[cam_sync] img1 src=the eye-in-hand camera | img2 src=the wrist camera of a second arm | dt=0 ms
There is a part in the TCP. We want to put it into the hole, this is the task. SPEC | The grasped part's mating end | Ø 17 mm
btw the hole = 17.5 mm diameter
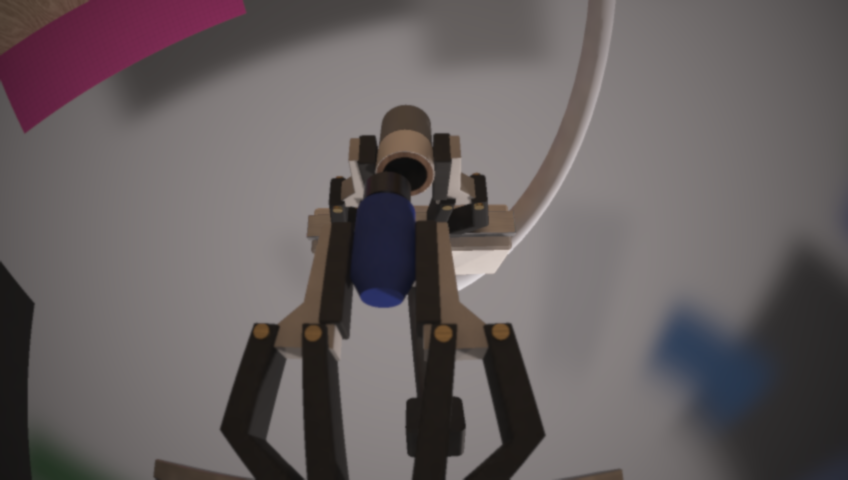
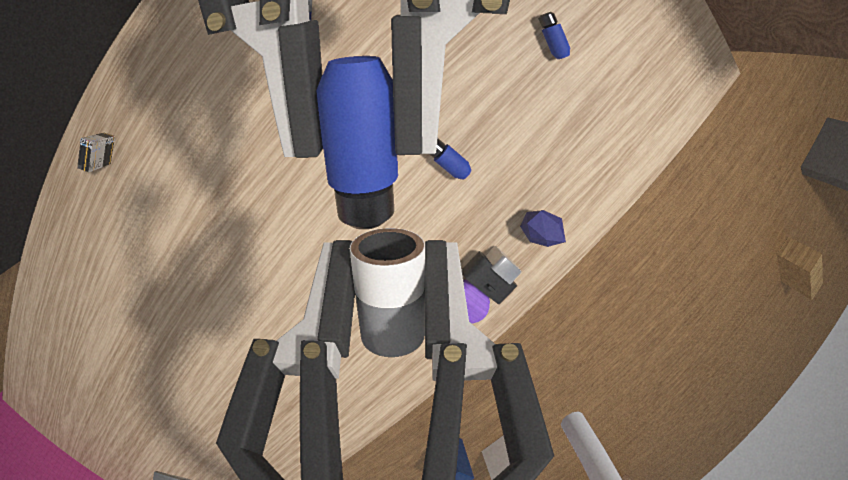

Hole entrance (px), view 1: [404, 175]
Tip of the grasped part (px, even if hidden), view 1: [387, 183]
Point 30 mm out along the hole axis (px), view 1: [403, 232]
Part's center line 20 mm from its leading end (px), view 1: [385, 226]
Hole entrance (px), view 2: [387, 245]
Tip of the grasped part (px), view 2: [366, 218]
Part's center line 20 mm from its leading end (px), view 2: [361, 156]
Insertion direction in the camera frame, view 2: [0.00, 0.87, 0.49]
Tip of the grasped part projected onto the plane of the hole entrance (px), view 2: [368, 241]
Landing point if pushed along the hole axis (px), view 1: [388, 170]
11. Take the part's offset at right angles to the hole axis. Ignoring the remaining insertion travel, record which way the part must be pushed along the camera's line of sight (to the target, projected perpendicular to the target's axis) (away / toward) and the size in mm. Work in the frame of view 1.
Away, 1.9 mm
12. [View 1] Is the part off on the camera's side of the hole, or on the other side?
the camera's side
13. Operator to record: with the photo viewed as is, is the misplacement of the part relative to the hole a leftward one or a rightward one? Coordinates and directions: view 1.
Leftward
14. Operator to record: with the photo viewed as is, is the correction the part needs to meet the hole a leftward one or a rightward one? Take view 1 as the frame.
Rightward
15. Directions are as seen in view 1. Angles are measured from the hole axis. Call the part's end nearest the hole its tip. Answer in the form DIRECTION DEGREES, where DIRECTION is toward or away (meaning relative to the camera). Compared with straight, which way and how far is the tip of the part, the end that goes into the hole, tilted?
toward 6.0
